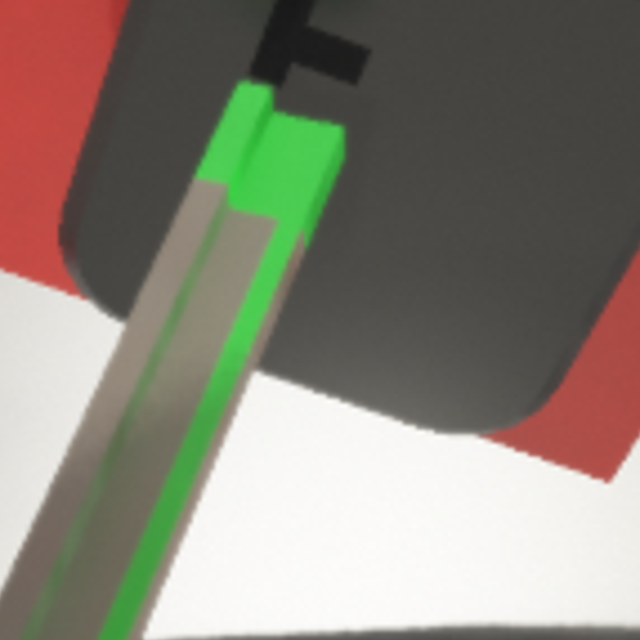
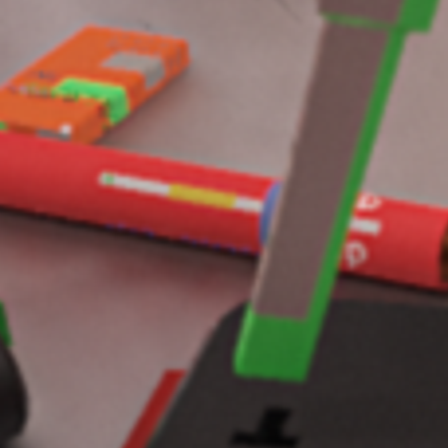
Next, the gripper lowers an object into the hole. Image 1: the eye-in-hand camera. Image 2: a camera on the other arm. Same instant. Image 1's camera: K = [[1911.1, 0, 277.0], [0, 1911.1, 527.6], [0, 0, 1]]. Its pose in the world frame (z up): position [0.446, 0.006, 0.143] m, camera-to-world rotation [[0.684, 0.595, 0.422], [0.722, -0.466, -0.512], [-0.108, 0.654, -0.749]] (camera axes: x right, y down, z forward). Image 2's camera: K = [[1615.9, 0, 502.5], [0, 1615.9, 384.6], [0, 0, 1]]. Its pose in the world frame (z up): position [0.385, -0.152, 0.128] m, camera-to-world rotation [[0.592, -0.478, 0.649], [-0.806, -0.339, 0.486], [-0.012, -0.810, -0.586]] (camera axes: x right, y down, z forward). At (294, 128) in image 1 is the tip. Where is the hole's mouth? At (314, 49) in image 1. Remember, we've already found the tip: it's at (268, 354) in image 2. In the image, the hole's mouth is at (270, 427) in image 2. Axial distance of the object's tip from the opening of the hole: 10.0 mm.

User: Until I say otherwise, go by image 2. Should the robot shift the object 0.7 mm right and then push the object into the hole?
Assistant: Not yet. That move goes the wrong way. Tilt the object's tail end 15° left and 13° away from the camera, pivoting on its tip. Twist it 18° clockwise, as seen from its tail end. Shift the object 0.7 mm left. Then guide it straight in.
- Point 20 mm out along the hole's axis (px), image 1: (284, 198)
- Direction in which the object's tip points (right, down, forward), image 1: [0.31, -0.80, 0.51]
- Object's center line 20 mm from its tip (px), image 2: (306, 216)
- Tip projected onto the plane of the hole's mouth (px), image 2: (277, 428)
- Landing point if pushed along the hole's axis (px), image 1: (308, 58)
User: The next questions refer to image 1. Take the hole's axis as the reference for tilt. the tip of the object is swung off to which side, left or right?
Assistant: right
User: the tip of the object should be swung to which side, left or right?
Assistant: left
